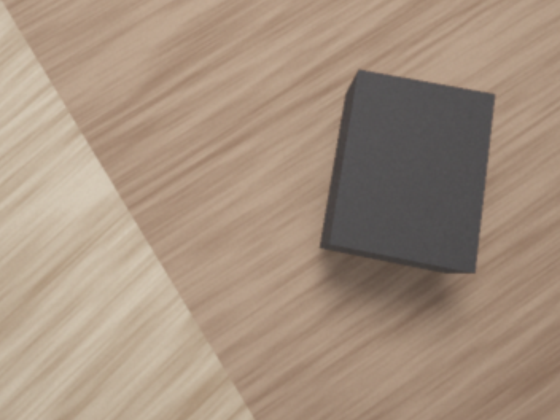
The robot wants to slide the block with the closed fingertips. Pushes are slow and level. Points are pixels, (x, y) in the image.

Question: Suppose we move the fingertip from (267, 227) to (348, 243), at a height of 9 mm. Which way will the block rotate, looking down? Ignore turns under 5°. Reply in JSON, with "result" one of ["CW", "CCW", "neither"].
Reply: {"result": "CCW"}
